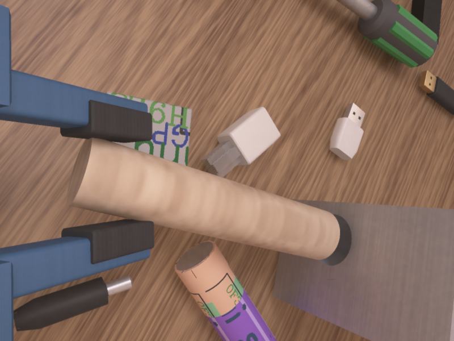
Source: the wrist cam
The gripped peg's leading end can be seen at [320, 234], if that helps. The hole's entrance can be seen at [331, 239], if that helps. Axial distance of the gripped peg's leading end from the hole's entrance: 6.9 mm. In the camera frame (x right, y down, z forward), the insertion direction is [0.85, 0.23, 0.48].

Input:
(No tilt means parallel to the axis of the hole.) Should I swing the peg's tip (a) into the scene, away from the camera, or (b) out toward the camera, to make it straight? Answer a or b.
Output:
b
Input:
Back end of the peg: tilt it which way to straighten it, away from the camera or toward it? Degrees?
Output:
Away from the camera, 2°
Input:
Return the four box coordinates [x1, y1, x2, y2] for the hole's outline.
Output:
[312, 214, 351, 265]
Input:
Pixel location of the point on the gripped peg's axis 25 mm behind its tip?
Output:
[278, 223]
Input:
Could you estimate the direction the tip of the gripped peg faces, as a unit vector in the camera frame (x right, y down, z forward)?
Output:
[0.82, 0.27, 0.51]
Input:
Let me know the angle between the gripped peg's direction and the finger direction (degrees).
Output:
33
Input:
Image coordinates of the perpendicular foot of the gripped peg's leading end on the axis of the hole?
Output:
[320, 237]
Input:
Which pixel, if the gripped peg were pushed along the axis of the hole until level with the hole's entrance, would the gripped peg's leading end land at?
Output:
[330, 236]
